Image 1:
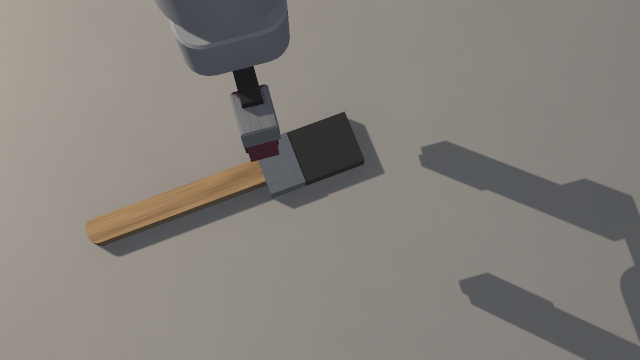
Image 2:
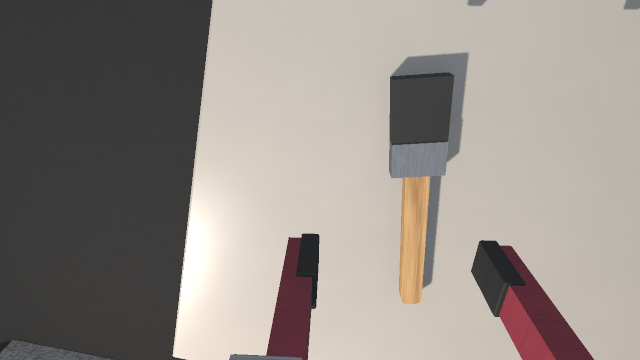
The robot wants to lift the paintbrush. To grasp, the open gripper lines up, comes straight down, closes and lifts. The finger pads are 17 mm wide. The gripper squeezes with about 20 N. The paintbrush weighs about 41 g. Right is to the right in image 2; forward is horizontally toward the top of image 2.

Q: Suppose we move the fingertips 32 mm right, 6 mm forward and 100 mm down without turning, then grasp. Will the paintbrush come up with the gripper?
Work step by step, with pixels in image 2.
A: Open fingertips: [367, 158] and [471, 161]
Their height above the table: 7 mm
Way in: clear.
The fingers overlap it by 6 mm from their tips.
Width at the pads: 40 mm
Once gripped, the pads press on it about 5° from head-on.
Weight: about 41 g
Center of mass: [415, 185], 20 mm horizontally from the middle of where it's gripped
The pads can hold that.
Answer: Yes
